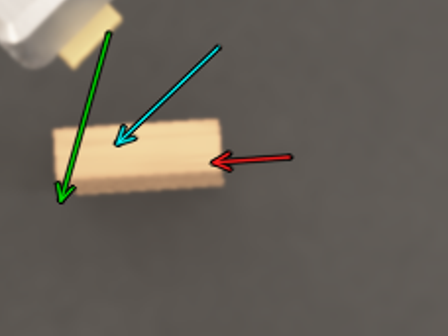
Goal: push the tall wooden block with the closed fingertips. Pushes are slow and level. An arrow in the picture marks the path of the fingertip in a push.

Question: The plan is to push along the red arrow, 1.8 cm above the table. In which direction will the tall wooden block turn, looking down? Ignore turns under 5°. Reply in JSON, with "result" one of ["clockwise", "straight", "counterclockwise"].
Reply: {"result": "straight"}
